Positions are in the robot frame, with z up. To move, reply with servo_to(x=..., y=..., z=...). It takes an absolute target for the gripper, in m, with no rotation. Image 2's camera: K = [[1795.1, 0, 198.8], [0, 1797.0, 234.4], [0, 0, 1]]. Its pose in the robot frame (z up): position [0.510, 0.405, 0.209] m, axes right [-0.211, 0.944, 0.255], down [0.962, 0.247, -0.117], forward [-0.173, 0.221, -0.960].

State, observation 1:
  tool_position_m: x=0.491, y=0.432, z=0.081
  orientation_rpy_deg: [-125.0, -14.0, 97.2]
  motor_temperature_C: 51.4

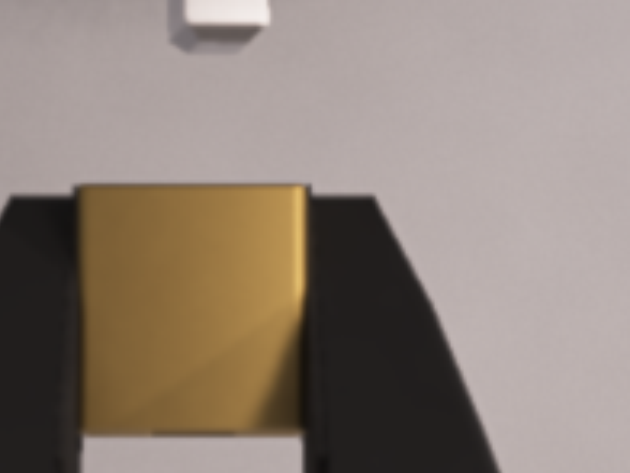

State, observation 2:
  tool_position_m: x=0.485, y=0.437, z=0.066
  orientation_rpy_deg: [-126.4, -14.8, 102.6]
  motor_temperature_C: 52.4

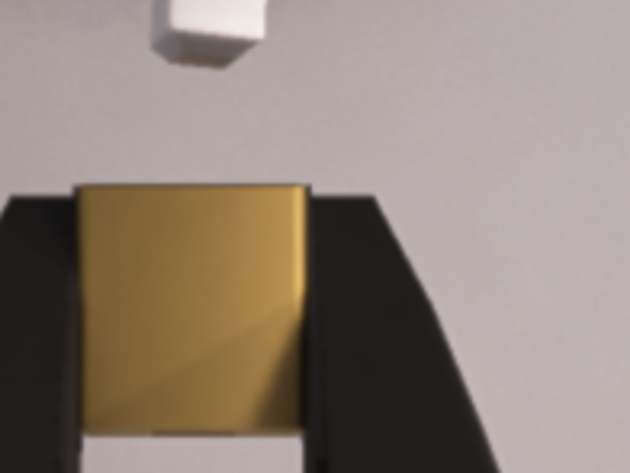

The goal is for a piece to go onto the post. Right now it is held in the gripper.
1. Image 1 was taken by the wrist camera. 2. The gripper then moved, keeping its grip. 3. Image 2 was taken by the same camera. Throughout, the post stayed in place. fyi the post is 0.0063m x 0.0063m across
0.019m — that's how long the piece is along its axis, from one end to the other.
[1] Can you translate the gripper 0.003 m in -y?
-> servo_to(x=0.485, y=0.434, z=0.066)
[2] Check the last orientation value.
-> [-126.4, -14.8, 102.6]
